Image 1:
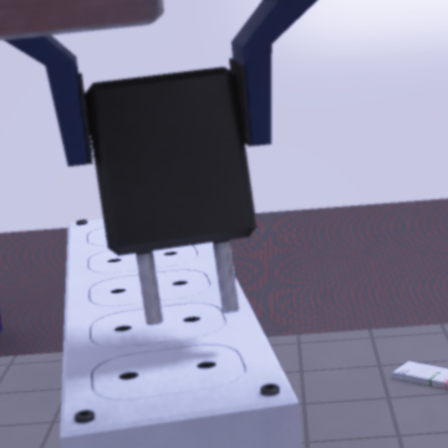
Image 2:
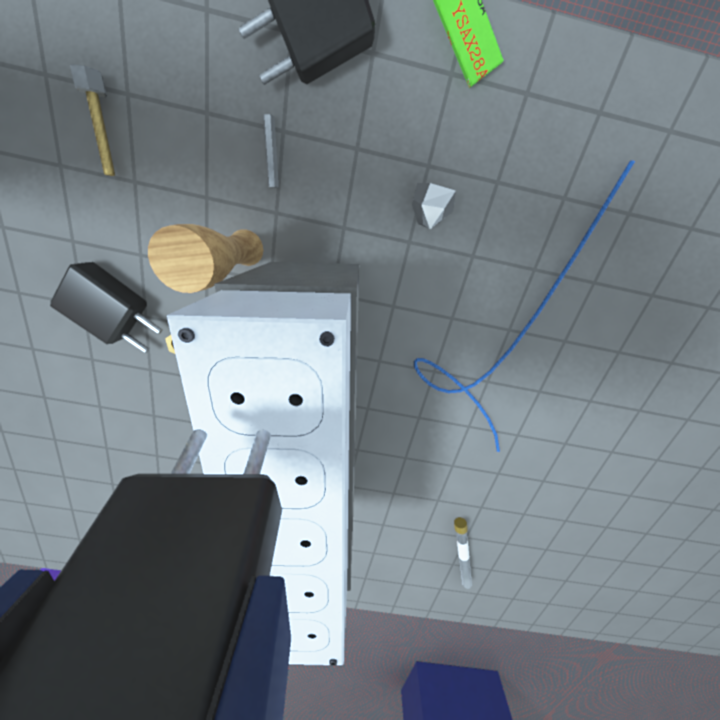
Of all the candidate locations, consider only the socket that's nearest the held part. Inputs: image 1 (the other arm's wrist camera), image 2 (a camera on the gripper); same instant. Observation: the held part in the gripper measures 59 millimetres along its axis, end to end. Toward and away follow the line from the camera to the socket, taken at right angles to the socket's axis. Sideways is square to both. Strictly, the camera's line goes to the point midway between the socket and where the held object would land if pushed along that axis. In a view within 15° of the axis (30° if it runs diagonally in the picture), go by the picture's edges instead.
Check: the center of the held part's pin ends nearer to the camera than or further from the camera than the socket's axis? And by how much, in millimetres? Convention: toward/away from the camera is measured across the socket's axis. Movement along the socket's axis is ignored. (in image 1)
further, 6.2 mm

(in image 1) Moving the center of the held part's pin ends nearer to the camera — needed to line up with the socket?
yes

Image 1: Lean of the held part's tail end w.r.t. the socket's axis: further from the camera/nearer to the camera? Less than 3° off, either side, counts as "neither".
further

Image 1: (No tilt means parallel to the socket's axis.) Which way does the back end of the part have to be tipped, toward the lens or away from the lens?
Toward the lens

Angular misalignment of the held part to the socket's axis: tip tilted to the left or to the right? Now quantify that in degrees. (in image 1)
right, 2°

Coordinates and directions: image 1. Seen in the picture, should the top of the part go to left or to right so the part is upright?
right

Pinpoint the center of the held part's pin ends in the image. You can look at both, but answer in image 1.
(193, 318)

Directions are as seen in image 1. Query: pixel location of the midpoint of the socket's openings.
(167, 370)

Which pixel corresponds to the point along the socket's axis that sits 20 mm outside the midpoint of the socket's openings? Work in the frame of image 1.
(158, 292)

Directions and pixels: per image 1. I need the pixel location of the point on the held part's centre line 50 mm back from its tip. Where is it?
(163, 116)

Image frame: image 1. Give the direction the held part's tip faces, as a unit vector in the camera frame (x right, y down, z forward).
[0.14, 0.99, 0.05]

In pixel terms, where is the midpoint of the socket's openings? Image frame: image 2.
(266, 399)

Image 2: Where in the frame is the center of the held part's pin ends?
(232, 432)

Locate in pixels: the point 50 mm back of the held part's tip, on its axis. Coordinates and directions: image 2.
(140, 662)

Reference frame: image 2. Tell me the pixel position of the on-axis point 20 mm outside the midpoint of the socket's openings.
(245, 438)

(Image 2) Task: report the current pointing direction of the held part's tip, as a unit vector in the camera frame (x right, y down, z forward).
[-0.01, -0.61, 0.79]

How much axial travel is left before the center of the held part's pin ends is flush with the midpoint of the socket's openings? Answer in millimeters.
10.4 mm

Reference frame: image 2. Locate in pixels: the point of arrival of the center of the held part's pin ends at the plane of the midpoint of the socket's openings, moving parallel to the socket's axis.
(244, 413)

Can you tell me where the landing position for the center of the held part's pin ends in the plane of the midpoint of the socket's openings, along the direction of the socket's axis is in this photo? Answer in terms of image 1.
(197, 357)

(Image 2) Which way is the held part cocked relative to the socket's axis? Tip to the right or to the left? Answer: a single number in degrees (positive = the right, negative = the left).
-8

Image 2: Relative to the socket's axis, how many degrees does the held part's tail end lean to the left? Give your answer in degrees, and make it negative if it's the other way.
-8
